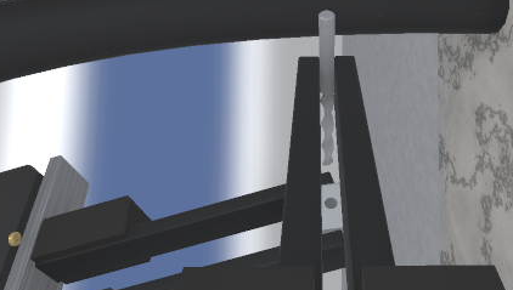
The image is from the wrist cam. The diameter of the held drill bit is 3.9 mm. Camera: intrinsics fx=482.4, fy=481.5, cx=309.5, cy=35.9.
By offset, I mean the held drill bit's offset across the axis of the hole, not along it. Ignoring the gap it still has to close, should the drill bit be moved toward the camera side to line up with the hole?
Yes

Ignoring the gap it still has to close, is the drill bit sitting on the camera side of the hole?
No

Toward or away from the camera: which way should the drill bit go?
Toward the camera

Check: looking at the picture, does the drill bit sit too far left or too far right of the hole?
Too far left

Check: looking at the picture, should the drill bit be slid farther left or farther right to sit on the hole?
Farther right

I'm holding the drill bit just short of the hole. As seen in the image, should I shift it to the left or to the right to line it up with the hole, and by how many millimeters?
To the right, 1 mm
